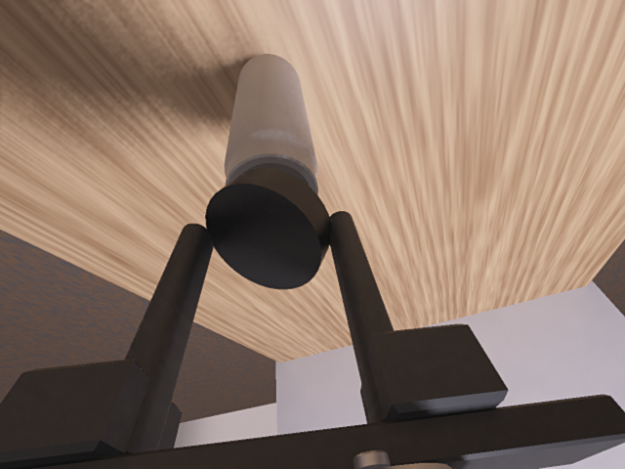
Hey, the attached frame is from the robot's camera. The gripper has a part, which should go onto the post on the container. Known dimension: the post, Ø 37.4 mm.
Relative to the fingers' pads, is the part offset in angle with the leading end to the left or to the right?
right
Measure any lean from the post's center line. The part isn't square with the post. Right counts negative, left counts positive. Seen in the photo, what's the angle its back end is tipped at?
26°
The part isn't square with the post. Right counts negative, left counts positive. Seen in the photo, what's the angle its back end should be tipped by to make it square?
-26°
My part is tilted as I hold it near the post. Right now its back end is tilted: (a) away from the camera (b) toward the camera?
b
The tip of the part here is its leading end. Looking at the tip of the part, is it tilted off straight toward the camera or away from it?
Away
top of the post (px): (272, 195)
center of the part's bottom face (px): (276, 223)
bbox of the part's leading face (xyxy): [226, 168, 332, 267]
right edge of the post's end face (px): (316, 195)
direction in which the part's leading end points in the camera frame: [0.32, -0.56, 0.77]
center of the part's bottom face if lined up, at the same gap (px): (273, 223)
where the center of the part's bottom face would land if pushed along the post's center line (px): (275, 195)
